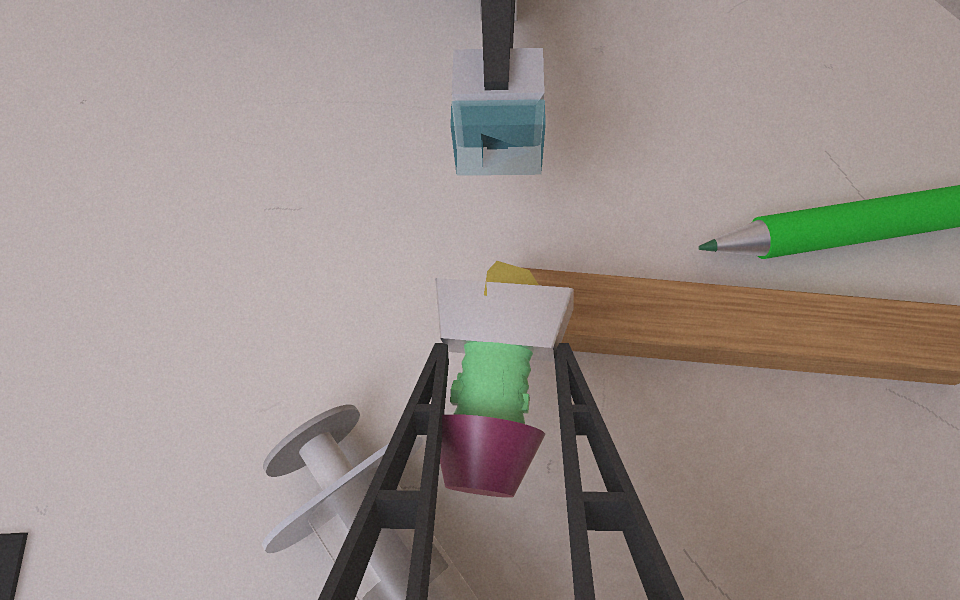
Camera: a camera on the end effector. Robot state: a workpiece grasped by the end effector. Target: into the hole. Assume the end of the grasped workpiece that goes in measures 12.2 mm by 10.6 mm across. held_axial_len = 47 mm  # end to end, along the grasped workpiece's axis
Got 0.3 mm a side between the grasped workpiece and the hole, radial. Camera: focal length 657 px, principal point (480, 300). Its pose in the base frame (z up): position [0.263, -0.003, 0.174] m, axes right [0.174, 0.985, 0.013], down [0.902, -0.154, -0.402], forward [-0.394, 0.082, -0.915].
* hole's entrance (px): (498, 151)
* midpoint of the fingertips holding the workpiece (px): (501, 352)
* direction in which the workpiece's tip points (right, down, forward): [0.14, -0.93, 0.35]
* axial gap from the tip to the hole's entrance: 28.8 mm
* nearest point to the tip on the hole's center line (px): (498, 262)
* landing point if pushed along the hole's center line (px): (508, 159)
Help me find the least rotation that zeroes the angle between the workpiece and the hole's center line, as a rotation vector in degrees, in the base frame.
[-1, -3, 7]
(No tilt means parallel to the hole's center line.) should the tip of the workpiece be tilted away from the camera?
yes
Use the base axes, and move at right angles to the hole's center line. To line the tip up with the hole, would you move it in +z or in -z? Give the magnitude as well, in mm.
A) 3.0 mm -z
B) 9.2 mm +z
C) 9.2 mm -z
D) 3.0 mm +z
D
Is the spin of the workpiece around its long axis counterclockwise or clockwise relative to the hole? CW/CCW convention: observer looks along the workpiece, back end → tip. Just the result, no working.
counterclockwise
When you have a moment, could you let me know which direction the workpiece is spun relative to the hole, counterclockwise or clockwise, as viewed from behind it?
Counterclockwise
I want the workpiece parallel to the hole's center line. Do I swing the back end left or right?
right
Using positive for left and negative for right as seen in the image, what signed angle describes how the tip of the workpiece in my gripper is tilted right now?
-7°
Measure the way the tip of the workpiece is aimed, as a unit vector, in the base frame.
[-0.95, 0.31, 0.05]
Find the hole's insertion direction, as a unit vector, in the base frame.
[-0.98, 0.19, -0.01]
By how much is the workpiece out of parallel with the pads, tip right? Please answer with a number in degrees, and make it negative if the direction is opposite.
7
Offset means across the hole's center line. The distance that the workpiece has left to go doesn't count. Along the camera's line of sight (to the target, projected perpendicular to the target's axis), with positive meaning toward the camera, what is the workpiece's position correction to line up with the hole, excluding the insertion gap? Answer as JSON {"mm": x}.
{"mm": 3.1}
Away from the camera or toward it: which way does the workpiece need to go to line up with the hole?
toward
